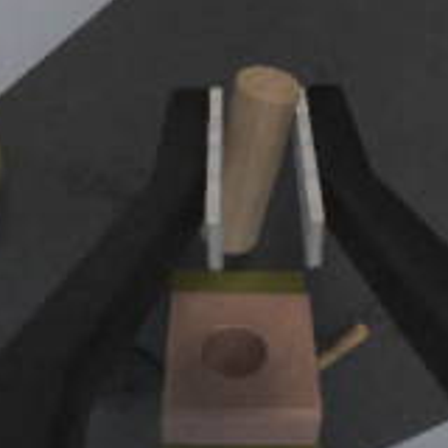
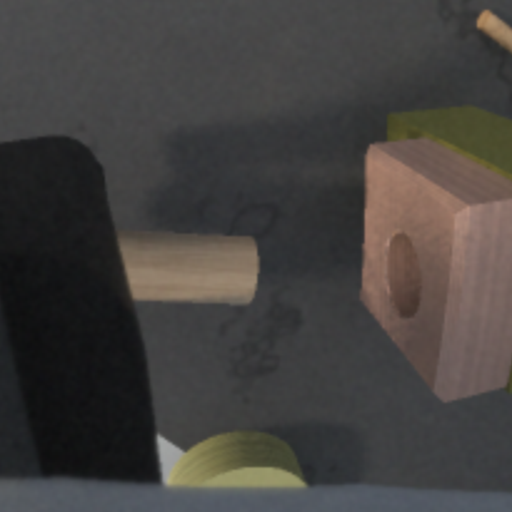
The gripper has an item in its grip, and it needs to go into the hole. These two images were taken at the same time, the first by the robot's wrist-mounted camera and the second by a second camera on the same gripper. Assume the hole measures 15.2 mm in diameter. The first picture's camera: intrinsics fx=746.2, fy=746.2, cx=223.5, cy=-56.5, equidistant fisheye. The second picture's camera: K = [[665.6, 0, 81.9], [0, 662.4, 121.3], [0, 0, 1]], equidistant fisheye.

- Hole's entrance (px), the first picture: [234, 350]
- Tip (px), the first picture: [228, 233]
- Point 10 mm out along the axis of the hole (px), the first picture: [235, 324]
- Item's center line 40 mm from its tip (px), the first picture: [268, 88]
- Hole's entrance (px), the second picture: [401, 275]
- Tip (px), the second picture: [248, 270]
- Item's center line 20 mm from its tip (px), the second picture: [143, 265]
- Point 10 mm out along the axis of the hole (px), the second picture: [349, 284]
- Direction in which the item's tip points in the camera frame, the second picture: [1.00, 0.07, 0.00]
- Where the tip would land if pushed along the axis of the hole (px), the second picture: [369, 253]
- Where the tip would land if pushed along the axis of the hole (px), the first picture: [225, 302]
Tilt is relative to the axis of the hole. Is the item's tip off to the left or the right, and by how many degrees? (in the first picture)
The left, 10°
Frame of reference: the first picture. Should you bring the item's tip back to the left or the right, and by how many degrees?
The right, 10°
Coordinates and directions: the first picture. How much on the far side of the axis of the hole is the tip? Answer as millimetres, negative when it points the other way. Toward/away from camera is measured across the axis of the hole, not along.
14.8
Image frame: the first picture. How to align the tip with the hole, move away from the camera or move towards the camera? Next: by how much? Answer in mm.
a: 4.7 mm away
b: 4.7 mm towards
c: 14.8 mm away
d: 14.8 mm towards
d
